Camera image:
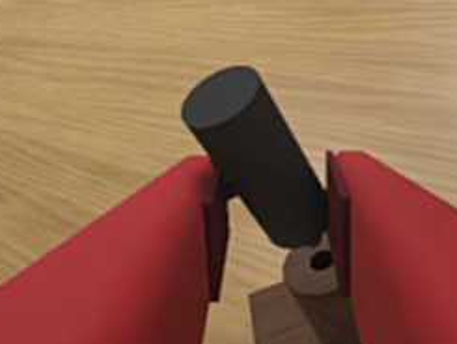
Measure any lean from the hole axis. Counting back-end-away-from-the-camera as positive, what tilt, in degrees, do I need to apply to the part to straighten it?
2 degrees

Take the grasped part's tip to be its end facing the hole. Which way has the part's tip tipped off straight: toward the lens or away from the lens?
Away from the lens, by 2°.

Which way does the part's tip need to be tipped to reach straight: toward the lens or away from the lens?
Toward the lens, by 2°.

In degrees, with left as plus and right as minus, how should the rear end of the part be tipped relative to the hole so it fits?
-4°

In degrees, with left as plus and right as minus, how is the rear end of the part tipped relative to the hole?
+4°

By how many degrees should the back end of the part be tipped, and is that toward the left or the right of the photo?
4°, toward the right.

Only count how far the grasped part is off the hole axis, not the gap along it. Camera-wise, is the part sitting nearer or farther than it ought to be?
nearer

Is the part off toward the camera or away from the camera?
toward the camera

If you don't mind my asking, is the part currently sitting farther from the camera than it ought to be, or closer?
closer
